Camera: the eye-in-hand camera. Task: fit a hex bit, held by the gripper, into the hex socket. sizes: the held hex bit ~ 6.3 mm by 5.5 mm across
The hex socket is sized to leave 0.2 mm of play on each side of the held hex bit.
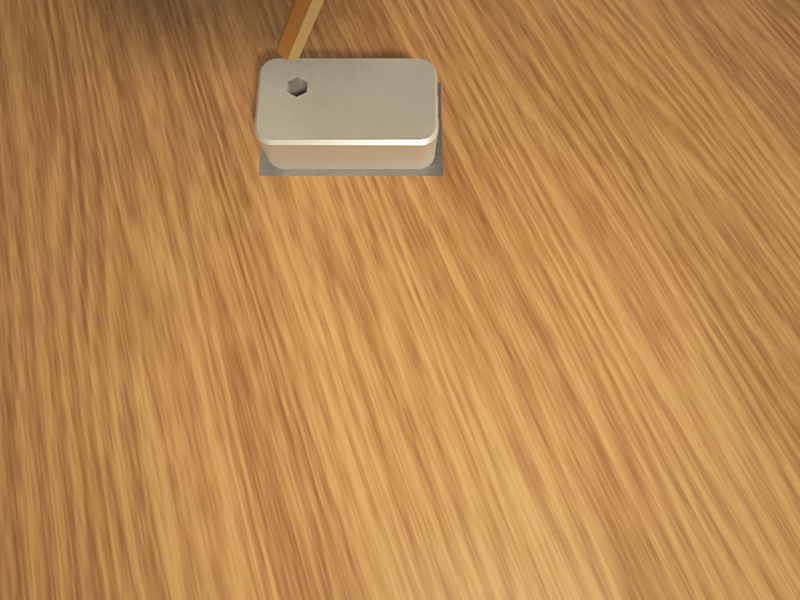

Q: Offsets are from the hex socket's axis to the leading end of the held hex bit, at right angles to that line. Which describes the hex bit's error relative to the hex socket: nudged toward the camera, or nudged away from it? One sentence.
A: It's nudged away from the camera.

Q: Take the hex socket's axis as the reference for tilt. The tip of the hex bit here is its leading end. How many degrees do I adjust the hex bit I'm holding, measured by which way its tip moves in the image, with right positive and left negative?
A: 29°

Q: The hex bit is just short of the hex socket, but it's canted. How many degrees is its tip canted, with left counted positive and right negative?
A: +29°

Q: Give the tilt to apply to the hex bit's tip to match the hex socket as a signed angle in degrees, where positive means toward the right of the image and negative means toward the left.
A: +29°
